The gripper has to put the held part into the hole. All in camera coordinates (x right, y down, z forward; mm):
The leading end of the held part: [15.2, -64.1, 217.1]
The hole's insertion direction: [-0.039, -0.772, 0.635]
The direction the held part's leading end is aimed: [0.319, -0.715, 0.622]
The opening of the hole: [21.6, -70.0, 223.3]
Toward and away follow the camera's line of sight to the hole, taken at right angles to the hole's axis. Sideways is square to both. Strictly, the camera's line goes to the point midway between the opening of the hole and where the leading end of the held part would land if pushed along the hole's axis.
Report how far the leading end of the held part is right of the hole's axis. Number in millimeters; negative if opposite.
-6.3
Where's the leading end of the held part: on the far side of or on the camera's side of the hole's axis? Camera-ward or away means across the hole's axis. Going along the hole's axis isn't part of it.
Camera's side
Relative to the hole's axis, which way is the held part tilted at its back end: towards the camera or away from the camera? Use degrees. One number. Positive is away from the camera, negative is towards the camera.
-6
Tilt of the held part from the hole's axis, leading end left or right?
Right
